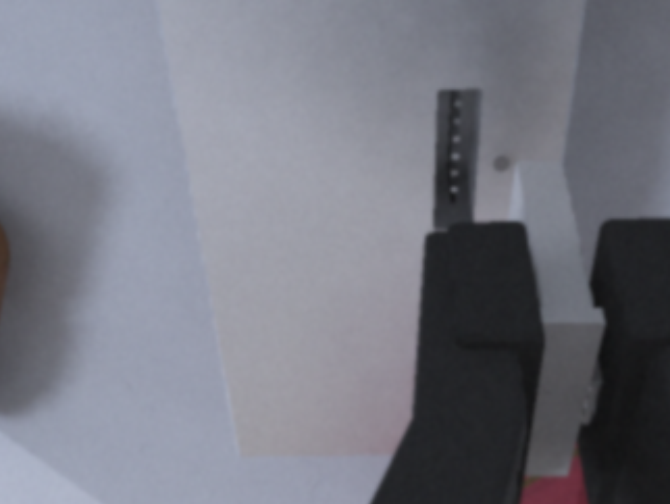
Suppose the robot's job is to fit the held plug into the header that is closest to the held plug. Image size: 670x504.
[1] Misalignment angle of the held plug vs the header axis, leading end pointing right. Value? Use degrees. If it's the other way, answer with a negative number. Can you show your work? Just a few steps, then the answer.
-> Leading end at (527, 233)
20 mm back along its center line: (548, 360)
If it were straight, that would be at (549, 362)
The difference has a component of 0.8 px left
At about 10.13 px/mm, that's 0.8 / 10.13 = 0.1 mm
Its rear end leans asin(0.1 / 20) = 0° that way
Answer: 0
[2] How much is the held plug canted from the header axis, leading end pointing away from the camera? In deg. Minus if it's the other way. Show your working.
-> If it were straight, the held plug would be seen about 41° from end-on
It's seen about 40° from end-on
Its rear end leans 41 - 40 = 1° towards the camera, so its leading end points away from the camera
Answer: 1
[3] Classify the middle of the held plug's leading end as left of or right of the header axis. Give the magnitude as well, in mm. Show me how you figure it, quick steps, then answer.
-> Leading end at (527, 233), header at (456, 163)
Gap along the axis ≈ 11.1 mm
Pushed straight in, it lands at (517, 175)
Its miss has a component of 59.2 px right
Scale that way ≈ 8.33 px/mm
Offset = 59.2 / 8.33 = 7.1 mm
Answer: right, 7.1 mm
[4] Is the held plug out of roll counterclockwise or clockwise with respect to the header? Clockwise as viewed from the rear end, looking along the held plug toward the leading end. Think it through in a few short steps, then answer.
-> Across its leading end, its midline runs from (505, 233) to (549, 234)
Matched to the header, that would run from (505, 234) to (549, 233)
So it's rolled about 2° clockwise
Answer: clockwise
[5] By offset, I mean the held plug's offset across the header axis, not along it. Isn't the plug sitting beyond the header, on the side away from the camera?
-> Yes
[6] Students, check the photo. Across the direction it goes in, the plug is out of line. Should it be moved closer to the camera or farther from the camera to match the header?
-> Closer
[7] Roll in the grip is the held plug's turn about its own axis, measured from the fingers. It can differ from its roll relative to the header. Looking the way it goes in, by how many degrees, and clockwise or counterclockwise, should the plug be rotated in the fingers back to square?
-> It should be rotated 2° counterclockwise back to square.
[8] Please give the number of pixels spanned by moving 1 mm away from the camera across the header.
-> 6.7
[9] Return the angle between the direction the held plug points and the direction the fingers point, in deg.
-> 2°
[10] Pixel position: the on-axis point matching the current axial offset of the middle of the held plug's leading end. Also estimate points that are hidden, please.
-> (462, 222)
